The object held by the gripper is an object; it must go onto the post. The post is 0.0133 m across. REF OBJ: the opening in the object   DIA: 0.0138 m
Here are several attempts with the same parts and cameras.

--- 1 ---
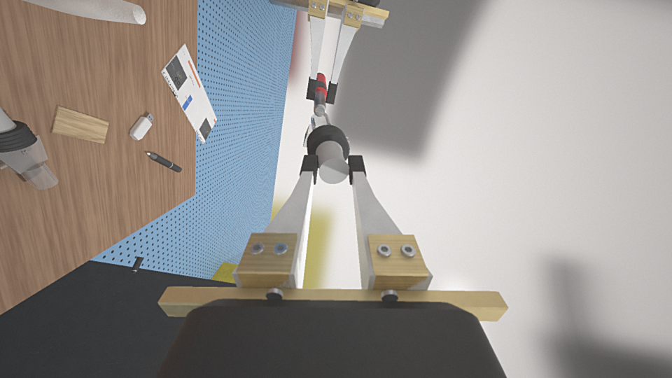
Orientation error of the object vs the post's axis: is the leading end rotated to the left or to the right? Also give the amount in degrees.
Left, 5°
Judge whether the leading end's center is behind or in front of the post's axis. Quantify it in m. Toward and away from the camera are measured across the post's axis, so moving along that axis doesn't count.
In front, 0.0001 m
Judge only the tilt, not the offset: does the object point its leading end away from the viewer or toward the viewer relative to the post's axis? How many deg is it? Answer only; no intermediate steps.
Toward, 1°
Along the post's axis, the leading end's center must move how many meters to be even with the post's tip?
Can't tell exactly at this size: roughly 0.0080 to 0.0340 m. A closer look would settle it.

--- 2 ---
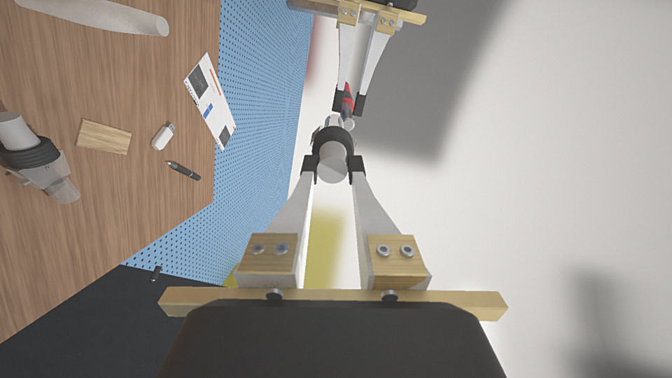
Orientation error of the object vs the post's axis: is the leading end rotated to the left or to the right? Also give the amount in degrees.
Right, 1°
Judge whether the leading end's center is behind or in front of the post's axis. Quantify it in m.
In front, 0.0034 m
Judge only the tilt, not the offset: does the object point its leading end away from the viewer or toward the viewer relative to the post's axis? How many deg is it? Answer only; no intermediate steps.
Away, 1°
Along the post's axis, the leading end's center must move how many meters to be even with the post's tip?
Can't tell exactly at this size: roughly 0.0000 to 0.0060 m. A closer look would settle it.

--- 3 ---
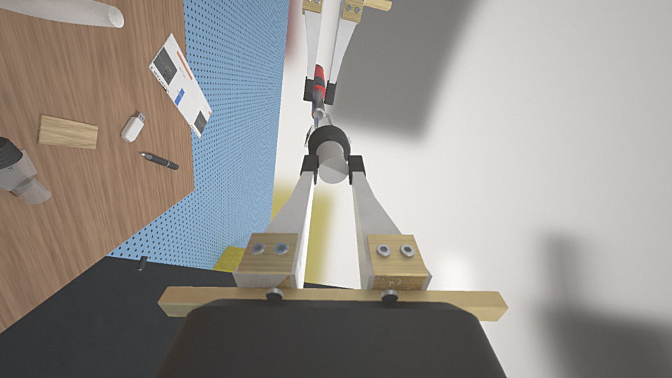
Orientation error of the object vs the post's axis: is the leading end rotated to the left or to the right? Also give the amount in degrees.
Left, 3°
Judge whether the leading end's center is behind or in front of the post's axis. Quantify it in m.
Behind, 0.0011 m
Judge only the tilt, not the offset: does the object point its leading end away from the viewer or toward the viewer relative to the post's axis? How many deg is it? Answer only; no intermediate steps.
Away, 5°
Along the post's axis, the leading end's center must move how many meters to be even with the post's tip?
0.0126 m

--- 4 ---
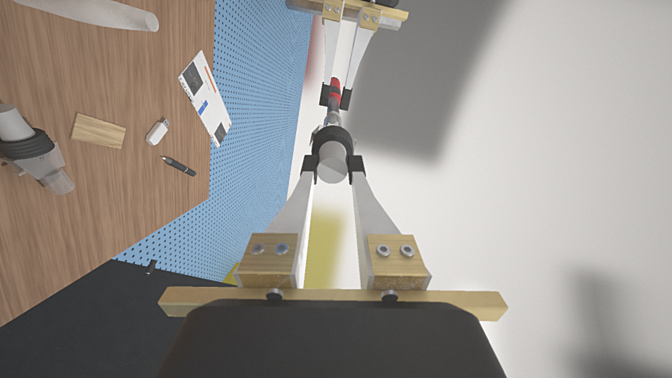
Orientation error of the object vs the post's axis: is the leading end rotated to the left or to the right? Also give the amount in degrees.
0°
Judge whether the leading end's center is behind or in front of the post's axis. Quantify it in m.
0.0000 m
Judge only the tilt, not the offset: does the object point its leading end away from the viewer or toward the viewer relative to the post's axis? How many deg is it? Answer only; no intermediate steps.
0°
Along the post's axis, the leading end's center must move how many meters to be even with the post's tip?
Can't tell exactly at this size: roughly 0.0000 to 0.0170 m. A closer look would settle it.

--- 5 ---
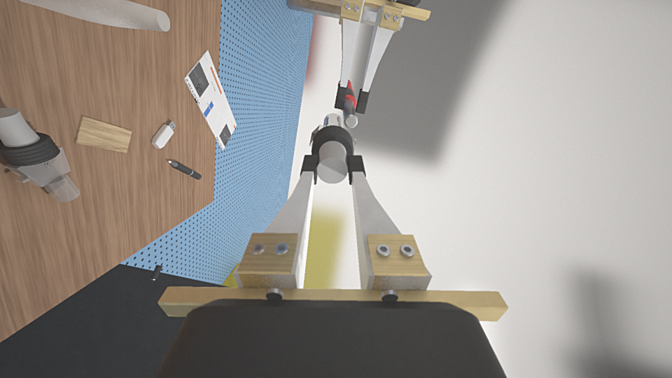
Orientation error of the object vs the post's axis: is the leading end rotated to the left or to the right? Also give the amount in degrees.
0°
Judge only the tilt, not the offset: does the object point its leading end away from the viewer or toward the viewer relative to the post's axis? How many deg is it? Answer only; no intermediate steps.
0°
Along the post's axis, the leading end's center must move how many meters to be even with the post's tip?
Can't tell exactly at this size: roughly 0.0000 to 0.0050 m. A closer look would settle it.

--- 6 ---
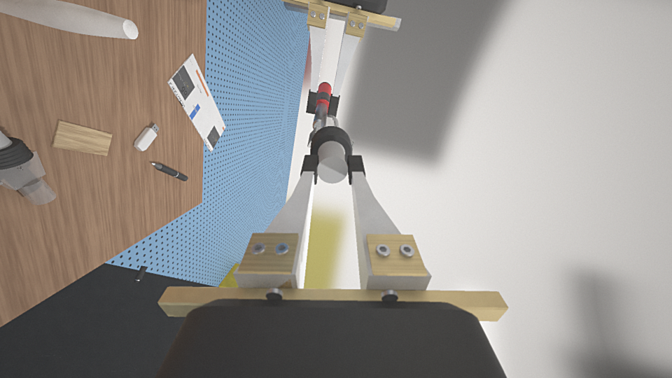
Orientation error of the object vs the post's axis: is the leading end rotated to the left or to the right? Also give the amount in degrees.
Left, 2°
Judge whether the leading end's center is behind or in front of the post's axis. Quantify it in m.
In front, 0.0045 m
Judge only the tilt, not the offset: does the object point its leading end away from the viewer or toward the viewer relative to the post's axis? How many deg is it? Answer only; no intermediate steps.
Away, 2°
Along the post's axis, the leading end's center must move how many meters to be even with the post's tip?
Can't tell exactly at this size: roughly 0.0000 to 0.0070 m. A closer look would settle it.

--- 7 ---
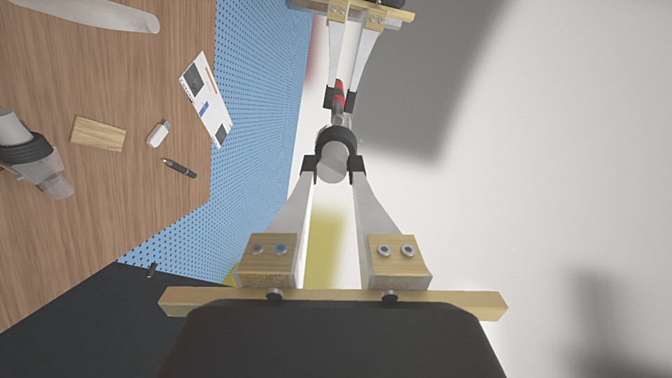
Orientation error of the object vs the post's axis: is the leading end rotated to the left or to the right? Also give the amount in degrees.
Right, 6°
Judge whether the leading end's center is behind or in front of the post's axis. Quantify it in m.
In front, 0.0008 m
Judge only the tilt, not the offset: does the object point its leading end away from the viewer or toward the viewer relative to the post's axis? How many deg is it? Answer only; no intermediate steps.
Away, 1°
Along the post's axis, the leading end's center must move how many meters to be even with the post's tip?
Can't tell exactly at this size: roughly 0.0000 to 0.0110 m. A closer look would settle it.

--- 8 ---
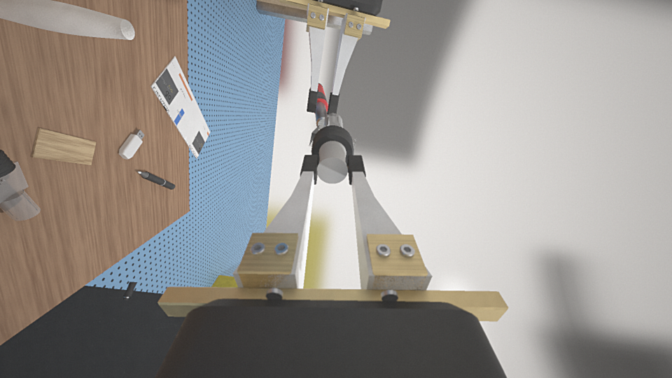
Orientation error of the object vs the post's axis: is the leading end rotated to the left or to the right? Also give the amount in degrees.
Right, 6°
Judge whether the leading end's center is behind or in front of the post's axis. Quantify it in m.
In front, 0.0030 m
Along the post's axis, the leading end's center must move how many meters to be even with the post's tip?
Can't tell exactly at this size: roughly 0.0000 to 0.0150 m. A closer look would settle it.
